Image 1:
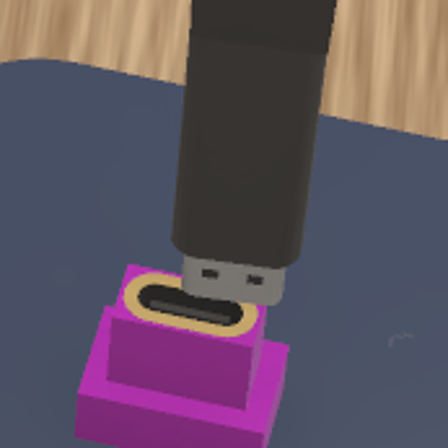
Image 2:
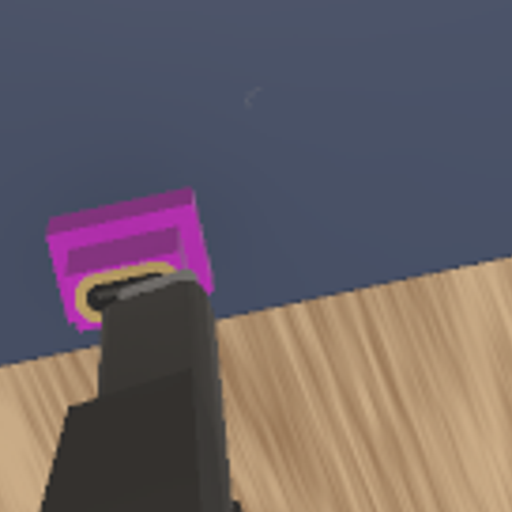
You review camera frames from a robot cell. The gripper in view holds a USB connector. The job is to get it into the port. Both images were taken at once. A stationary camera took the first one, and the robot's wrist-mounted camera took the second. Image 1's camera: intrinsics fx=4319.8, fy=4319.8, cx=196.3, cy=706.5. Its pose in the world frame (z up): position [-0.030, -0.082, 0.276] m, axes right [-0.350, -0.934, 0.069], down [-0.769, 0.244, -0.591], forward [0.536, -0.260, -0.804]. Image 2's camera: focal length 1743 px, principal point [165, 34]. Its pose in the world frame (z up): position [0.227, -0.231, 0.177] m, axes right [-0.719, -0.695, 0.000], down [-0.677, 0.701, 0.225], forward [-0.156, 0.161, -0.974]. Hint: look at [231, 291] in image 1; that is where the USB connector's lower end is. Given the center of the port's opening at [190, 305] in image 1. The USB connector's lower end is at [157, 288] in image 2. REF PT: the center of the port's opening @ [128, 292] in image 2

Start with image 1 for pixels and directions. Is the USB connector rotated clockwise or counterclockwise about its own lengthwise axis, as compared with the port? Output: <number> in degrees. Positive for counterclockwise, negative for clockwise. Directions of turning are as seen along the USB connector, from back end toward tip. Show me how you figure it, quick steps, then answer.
Across its tip, its midline runs from [182, 284] to [281, 298]
Matched to the port, that would run from [182, 280] to [280, 301]
So it's rolled about 6° counterclockwise
Answer: +6
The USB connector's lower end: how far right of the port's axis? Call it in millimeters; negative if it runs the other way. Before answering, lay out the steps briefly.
Tip at [231, 291], port at [190, 305]
Gap along the axis ≈ 2.1 mm
Pushed straight in, it lands at [229, 308]
Its miss has a component of 39.4 px right
Scale that way ≈ 12.19 px/mm
Offset = 39.4 / 12.19 = 3.2 mm
Answer: +3.2
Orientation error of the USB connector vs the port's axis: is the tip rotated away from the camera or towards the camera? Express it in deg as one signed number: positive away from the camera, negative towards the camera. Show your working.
If it were straight, the USB connector would be seen about 42° from end-on
It's seen about 40° from end-on
Its back end leans 42 - 40 = 2° towards the camera, so its tip points away from the camera
Answer: +2
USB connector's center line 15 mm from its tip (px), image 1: [244, 170]
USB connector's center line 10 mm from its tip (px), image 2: [158, 331]
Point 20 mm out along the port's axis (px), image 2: [123, 374]
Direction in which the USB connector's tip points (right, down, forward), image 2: [-0.01, -0.26, 0.96]
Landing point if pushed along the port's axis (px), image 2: [157, 280]
